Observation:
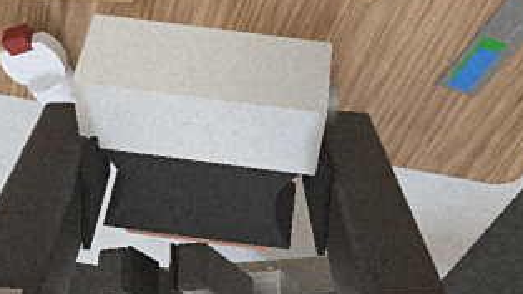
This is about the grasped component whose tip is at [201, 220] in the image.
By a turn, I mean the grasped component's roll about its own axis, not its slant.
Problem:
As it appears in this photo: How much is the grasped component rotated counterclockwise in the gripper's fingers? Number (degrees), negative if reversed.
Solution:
-7

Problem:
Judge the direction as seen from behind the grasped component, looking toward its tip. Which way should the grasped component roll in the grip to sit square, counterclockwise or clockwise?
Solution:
counterclockwise
